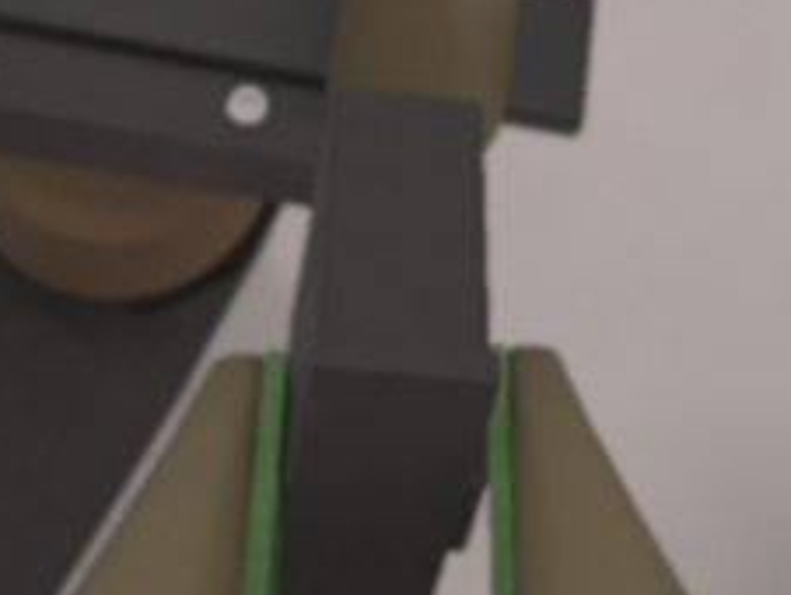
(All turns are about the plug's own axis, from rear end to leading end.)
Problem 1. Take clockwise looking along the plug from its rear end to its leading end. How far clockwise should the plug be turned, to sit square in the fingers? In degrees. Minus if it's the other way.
-11.5
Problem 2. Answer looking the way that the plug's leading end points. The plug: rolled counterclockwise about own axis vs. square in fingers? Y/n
No
